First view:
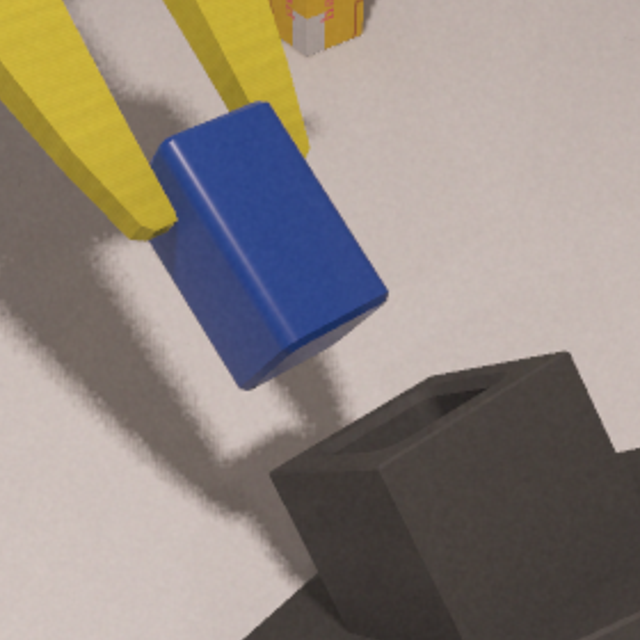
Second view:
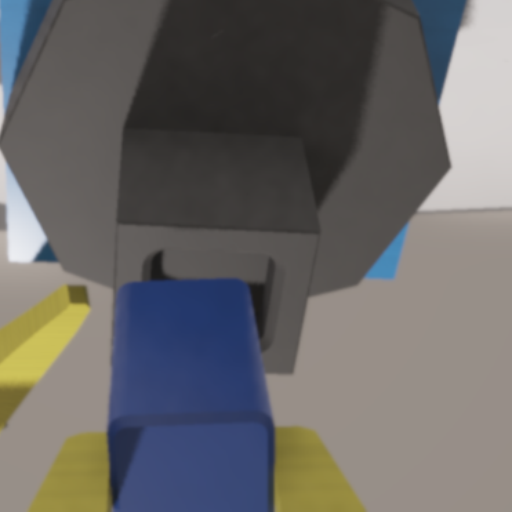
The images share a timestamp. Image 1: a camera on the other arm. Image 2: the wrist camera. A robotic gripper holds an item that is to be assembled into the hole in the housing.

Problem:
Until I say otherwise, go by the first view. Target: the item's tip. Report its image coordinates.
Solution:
[315, 347]

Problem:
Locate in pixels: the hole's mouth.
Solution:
[407, 414]

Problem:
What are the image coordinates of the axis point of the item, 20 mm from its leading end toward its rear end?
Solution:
[242, 230]

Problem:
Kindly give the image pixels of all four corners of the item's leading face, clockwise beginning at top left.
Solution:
[245, 393], [294, 350], [390, 298], [334, 344]

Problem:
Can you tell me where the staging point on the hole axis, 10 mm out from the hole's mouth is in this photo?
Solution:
[376, 351]

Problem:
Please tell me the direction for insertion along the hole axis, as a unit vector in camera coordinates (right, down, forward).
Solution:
[0.46, 0.88, 0.11]

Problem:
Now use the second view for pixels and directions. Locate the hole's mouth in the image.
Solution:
[209, 304]

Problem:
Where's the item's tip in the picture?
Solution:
[184, 334]

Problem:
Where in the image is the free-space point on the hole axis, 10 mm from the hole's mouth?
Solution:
[212, 347]

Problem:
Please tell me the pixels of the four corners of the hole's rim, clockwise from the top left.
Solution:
[152, 253], [278, 260], [263, 350], [145, 345]

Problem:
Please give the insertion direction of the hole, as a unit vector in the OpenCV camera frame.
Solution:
[0.02, -0.57, 0.82]

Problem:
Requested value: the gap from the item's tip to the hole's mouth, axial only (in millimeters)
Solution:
14

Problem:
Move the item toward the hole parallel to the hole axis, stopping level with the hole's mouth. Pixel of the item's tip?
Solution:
[183, 273]

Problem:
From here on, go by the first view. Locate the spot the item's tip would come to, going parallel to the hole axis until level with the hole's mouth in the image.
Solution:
[358, 433]

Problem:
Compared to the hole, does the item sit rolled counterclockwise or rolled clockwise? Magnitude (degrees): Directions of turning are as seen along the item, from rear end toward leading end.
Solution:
6 deg counterclockwise

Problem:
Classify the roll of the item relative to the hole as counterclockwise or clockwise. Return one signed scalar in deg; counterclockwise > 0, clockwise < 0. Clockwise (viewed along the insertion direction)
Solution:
6

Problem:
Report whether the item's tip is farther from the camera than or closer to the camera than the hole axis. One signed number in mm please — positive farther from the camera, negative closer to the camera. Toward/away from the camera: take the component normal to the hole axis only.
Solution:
3

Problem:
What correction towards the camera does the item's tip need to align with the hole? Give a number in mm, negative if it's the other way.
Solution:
3

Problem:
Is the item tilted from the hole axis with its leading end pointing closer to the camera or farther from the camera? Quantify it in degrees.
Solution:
11 deg closer

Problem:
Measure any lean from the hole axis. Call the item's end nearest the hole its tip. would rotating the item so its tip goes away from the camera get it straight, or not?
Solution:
yes

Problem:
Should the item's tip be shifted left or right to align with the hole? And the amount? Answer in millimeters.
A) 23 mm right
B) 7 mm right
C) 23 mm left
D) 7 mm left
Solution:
B

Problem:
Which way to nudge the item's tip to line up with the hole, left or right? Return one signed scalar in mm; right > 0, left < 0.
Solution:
7

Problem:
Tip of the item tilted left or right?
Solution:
Right

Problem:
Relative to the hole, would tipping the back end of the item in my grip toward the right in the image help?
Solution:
Yes

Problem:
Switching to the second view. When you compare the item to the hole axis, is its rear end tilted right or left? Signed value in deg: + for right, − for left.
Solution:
1

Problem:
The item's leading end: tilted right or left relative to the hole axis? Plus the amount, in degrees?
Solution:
1 deg left
